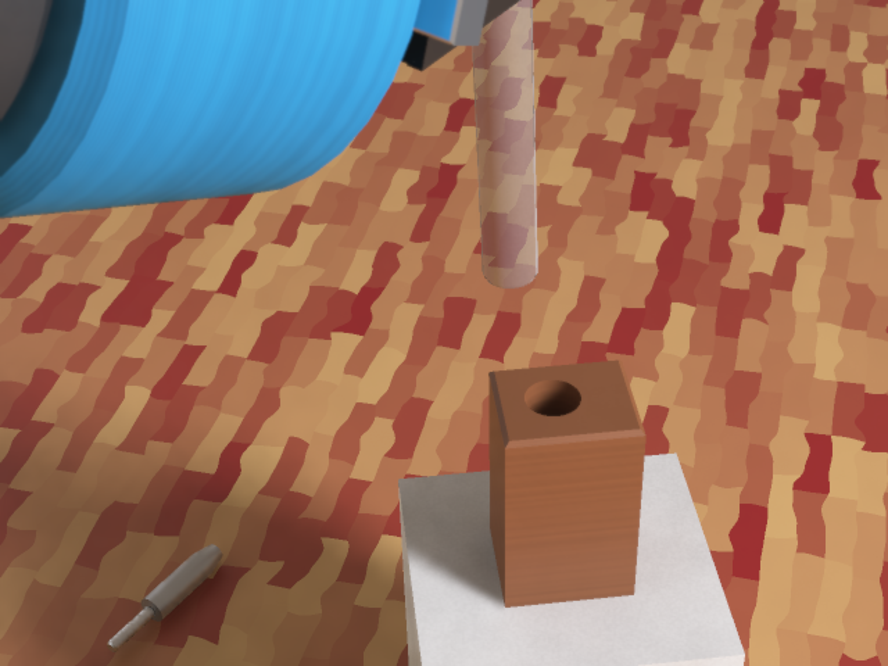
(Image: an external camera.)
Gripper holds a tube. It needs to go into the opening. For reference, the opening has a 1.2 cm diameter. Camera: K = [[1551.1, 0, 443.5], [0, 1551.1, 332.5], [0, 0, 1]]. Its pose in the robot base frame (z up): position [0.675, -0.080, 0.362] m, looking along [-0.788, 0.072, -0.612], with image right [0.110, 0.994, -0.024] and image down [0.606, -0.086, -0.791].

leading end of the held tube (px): (510, 274)
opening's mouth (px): (552, 397)
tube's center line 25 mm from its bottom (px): (506, 167)
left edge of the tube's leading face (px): (485, 275)
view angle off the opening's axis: 50 degrees
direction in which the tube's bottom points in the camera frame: [0.05, 0.81, 0.58]
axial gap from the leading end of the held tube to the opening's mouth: 0.0276 m
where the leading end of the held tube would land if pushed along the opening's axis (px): (510, 379)
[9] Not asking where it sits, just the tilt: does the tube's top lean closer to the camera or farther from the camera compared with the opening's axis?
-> farther
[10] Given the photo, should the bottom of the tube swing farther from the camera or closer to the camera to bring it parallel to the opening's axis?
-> farther
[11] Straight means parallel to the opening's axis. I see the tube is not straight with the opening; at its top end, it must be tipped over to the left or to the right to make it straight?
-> It must be tipped to the right.
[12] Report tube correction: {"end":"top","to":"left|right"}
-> {"end":"top","to":"right"}
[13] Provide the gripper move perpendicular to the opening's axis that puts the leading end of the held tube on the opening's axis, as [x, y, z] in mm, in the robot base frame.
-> [7.3, 8.1, 0.0]
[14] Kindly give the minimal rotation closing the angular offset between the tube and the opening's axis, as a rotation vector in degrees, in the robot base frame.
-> [-1, 2, 0]
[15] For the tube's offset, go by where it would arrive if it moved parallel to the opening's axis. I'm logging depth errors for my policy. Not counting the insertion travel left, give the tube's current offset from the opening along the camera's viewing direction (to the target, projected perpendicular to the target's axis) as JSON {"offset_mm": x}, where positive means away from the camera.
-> {"offset_mm": 5.8}
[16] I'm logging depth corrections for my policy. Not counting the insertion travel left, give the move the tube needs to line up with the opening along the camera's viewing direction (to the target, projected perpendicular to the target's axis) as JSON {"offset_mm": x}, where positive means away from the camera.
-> {"offset_mm": -5.8}
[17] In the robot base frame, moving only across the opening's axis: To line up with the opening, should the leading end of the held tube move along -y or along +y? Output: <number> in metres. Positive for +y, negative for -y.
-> 0.0081
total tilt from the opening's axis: 3 degrees
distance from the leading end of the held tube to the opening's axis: 0.0108 m
